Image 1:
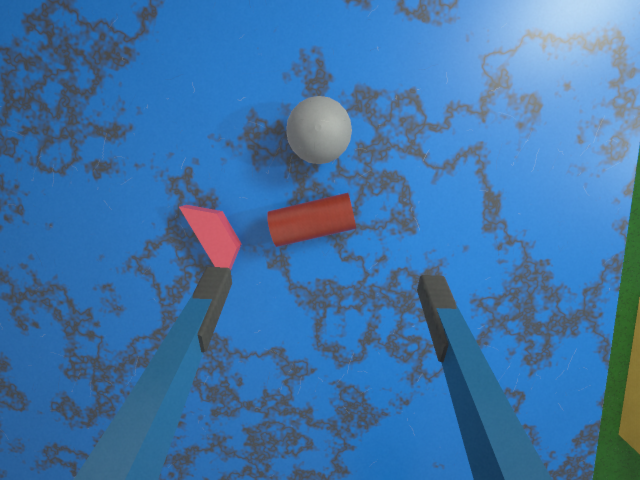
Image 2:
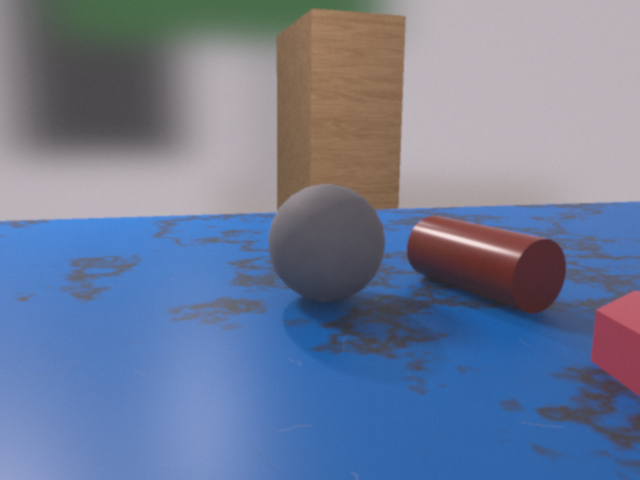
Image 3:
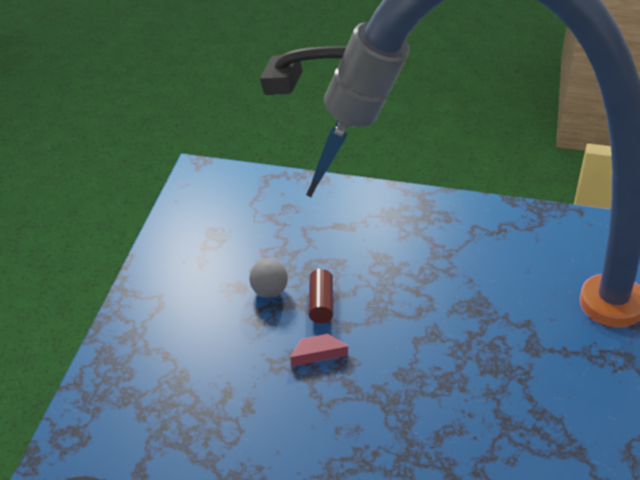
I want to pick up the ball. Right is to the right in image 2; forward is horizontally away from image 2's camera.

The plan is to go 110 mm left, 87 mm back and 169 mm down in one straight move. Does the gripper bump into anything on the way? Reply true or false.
false
